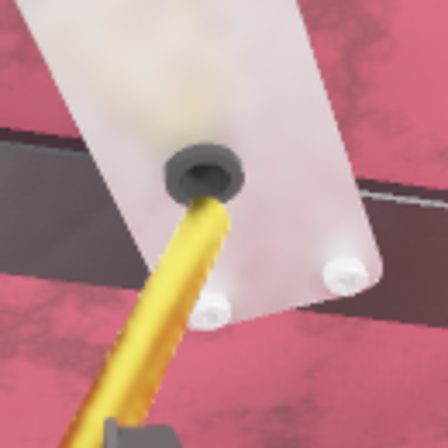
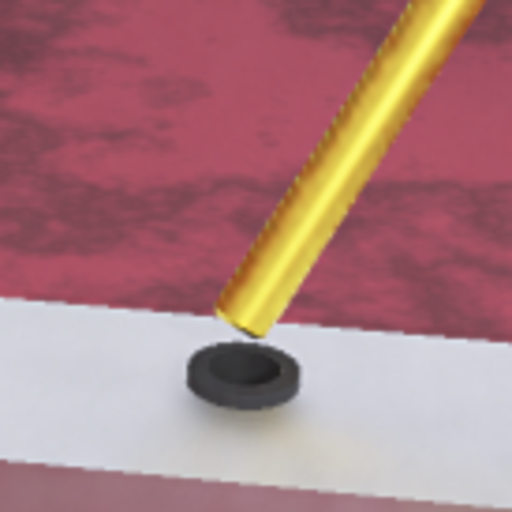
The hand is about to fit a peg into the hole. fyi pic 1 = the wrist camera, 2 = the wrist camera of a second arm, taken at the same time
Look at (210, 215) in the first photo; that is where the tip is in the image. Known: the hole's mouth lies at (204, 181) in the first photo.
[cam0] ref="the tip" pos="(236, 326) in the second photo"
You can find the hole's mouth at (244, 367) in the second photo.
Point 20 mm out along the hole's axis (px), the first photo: (239, 344)
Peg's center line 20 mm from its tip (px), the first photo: (158, 320)
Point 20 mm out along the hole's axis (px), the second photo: (263, 164)
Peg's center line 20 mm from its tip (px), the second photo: (360, 135)
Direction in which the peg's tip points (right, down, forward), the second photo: [-0.52, 0.80, 0.30]
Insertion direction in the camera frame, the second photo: [-0.01, 0.80, 0.60]
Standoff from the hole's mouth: 3.9 mm
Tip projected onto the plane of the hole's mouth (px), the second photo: (232, 364)
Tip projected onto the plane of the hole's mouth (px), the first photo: (204, 187)
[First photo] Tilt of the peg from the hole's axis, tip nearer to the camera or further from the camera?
Further
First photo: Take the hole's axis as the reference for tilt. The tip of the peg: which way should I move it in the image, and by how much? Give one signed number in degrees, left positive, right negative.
23°
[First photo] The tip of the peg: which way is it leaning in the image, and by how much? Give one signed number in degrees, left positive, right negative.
-23°
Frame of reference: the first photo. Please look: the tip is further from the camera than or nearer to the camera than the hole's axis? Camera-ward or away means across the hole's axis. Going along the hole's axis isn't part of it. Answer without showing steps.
Further
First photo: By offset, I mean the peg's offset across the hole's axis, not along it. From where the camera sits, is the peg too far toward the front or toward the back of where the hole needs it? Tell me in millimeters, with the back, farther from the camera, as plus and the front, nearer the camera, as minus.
+1.2 mm
